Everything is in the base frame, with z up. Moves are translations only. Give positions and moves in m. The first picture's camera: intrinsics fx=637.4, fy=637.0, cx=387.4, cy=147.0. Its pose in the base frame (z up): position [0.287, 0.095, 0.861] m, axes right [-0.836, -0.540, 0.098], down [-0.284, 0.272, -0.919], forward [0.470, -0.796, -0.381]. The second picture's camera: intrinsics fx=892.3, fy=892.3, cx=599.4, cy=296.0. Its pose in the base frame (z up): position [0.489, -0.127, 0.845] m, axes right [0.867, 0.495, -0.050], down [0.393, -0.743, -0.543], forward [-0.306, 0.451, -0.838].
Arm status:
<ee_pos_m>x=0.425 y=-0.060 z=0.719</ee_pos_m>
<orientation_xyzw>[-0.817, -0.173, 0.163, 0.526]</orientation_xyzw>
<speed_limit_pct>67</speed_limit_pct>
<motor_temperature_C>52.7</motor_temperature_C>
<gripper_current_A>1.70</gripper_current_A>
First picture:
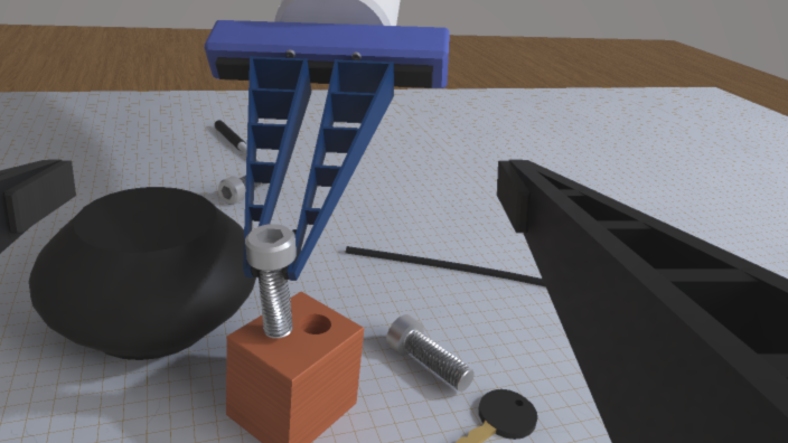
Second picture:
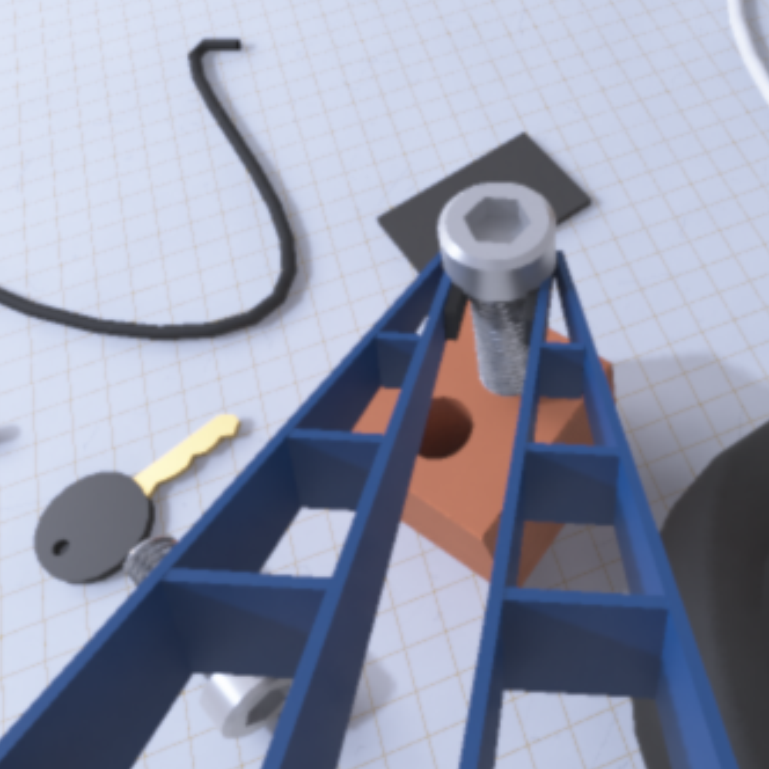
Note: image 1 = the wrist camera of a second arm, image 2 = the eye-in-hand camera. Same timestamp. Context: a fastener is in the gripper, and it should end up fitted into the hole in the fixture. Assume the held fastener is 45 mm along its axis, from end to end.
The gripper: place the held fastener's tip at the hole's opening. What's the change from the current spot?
x=-0.007 y=-0.016 z=-0.003
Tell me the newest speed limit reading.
67%
